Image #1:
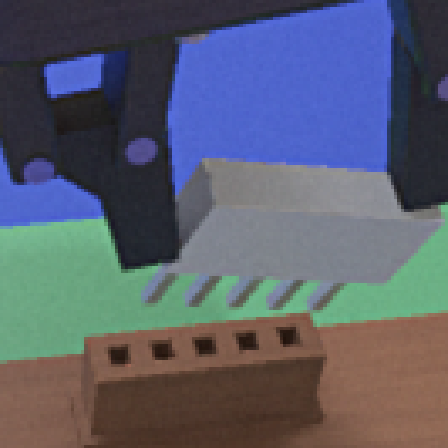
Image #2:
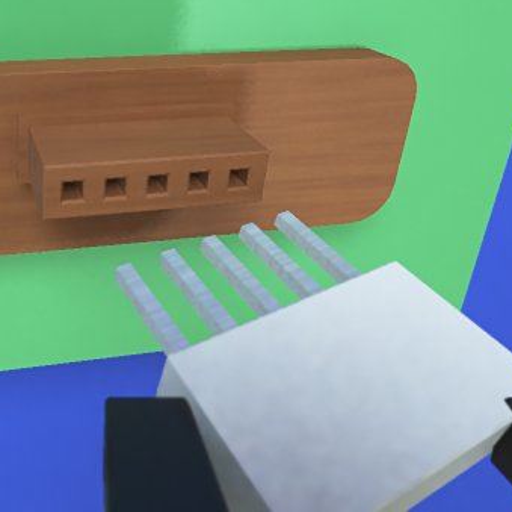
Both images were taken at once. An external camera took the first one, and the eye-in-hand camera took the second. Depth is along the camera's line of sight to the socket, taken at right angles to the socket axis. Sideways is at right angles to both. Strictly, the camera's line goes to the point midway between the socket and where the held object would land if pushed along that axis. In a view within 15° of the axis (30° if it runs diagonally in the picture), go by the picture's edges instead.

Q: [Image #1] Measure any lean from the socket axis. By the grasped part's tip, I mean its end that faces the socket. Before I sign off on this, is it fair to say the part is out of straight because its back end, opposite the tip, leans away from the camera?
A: No

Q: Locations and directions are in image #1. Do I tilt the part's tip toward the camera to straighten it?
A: Yes.

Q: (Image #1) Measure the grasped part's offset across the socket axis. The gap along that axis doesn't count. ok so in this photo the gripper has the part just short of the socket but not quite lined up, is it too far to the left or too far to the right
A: too far to the right

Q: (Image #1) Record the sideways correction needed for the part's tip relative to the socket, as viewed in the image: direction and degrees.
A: Right, 18°

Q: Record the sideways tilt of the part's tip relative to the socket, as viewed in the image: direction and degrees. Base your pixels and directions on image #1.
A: Left, 18°

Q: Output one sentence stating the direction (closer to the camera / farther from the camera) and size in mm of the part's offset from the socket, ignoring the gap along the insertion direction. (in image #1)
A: The part is 0.9 mm closer to the camera.
